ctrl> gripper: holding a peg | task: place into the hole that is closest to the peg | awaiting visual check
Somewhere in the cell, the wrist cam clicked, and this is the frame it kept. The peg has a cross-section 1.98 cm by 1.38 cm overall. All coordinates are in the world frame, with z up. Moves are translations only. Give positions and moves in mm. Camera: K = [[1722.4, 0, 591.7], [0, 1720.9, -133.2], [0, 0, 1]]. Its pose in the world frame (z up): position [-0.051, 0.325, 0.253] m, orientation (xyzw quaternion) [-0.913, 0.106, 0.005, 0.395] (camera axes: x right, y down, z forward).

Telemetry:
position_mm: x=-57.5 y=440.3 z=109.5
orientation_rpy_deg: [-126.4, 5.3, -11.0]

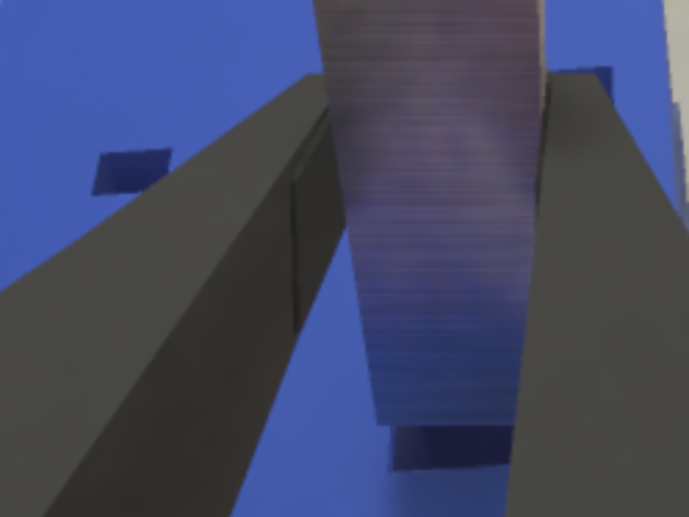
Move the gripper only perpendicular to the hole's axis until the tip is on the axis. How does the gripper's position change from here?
x=0.5 y=-0.7 z=0.0
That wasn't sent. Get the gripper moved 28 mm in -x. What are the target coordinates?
x=-85.5 y=440.3 z=109.5
